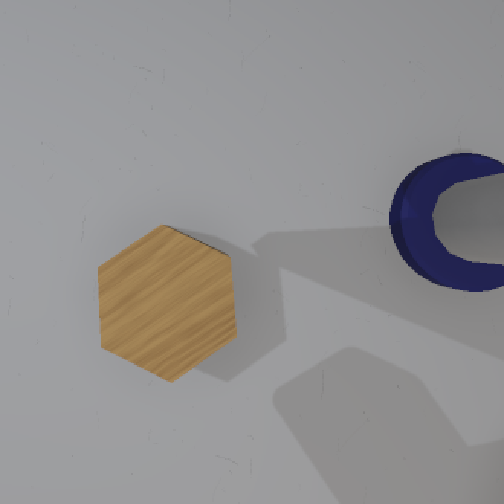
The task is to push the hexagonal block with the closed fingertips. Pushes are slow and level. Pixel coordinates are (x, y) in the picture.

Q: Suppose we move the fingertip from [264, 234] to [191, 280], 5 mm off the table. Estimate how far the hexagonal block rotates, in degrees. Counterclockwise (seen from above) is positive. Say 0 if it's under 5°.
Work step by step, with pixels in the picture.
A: In the picture, it goes mostly left.
The center of mass is at [169, 296]. Projected to the push's height, it's at [172, 292].
The push's line passes through the center of mass.
Pushing left, through the center of mass, slides it with almost no turn.
Answer: 0
